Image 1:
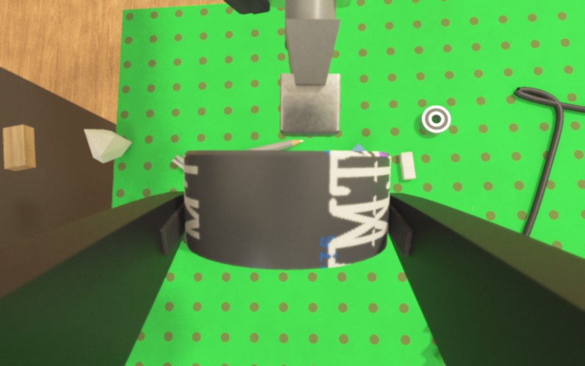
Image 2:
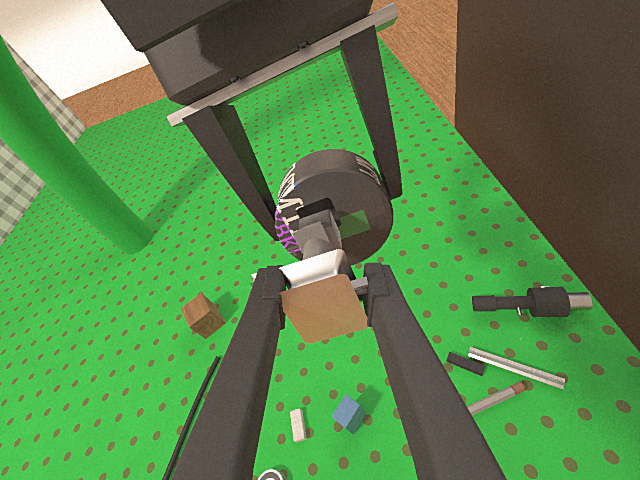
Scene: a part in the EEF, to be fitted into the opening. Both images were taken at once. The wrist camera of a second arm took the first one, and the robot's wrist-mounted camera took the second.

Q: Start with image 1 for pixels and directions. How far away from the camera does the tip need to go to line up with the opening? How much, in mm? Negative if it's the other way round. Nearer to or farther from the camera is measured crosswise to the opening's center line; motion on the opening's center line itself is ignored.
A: -2.0
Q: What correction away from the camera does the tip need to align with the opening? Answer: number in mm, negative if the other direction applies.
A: -2.0
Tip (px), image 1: (308, 135)
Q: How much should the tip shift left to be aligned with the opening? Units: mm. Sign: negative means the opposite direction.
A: 0.5
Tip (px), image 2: (319, 226)
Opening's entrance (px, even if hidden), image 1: (306, 151)
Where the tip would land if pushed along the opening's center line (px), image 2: (319, 221)
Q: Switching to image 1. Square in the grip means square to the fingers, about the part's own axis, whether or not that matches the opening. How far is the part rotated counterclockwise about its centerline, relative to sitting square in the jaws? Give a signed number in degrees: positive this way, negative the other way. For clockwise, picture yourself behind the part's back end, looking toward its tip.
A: 21
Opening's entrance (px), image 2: (319, 217)
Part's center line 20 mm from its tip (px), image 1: (309, 63)
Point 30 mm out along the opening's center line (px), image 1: (307, 42)
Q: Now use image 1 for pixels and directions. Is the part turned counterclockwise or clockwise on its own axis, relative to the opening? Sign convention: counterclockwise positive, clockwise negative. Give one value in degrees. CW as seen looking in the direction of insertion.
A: -1
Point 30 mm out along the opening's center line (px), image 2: (321, 255)
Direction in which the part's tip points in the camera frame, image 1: [-0.01, 0.99, 0.10]
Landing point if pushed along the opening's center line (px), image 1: (308, 151)
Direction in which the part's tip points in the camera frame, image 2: [-0.03, -0.59, 0.80]
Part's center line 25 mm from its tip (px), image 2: (321, 258)
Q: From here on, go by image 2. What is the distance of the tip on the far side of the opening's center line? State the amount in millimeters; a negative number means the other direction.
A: 2.0
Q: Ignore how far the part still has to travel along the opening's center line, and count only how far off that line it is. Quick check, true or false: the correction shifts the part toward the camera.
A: True
